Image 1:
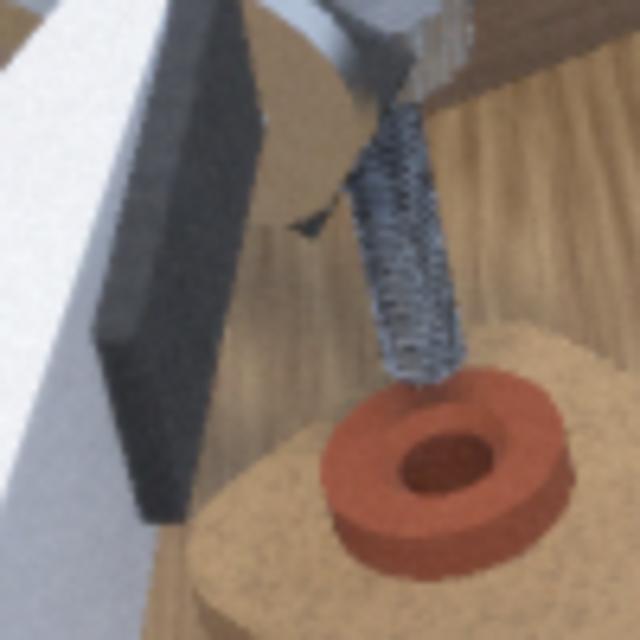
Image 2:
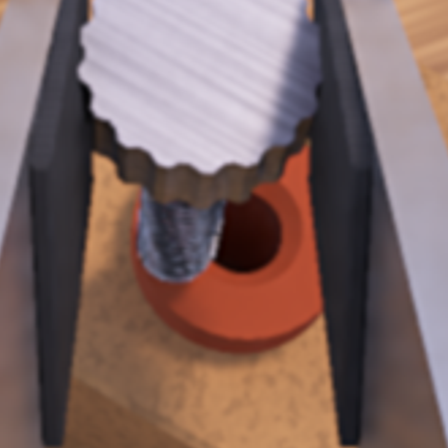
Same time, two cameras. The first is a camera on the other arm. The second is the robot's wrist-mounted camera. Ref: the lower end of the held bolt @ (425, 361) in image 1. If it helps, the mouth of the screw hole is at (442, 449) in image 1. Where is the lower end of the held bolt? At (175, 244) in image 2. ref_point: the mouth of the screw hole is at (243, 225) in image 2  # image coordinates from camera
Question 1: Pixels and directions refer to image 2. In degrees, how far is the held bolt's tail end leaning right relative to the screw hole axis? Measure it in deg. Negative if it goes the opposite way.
-2.6

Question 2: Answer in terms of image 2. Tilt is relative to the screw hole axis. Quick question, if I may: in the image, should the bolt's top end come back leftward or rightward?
It should come back 2.6° rightward.

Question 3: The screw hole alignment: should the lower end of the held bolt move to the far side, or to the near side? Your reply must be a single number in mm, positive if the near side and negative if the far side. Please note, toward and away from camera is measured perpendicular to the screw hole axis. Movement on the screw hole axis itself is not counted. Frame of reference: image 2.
-5.6
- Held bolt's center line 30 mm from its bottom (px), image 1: (372, 96)
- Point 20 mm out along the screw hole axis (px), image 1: (397, 282)
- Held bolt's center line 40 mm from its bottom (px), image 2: (201, 60)
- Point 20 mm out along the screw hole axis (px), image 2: (270, 153)
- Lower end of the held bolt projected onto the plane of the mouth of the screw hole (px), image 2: (172, 257)
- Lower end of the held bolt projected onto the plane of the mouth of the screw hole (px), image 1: (434, 393)
